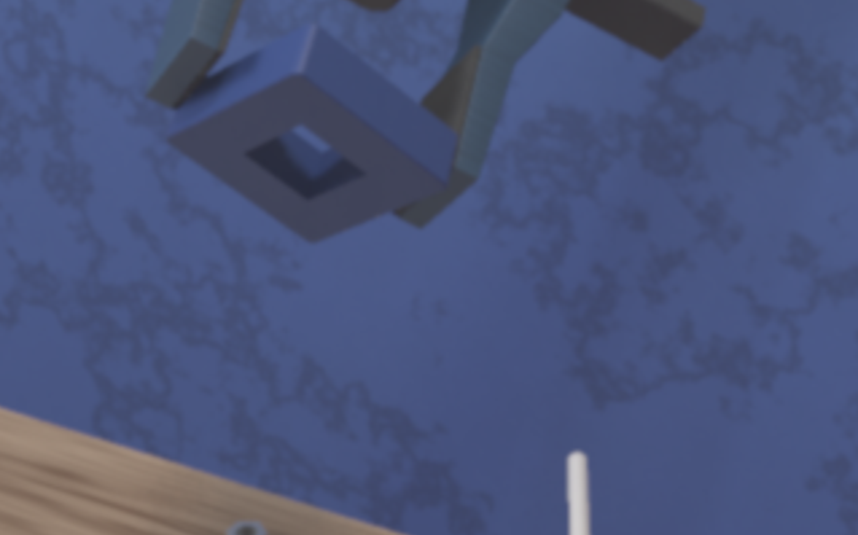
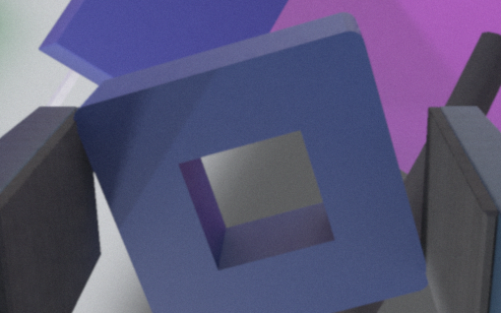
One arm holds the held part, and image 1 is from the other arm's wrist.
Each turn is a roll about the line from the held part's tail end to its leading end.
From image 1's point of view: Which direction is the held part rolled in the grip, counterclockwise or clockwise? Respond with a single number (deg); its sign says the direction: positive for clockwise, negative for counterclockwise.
16
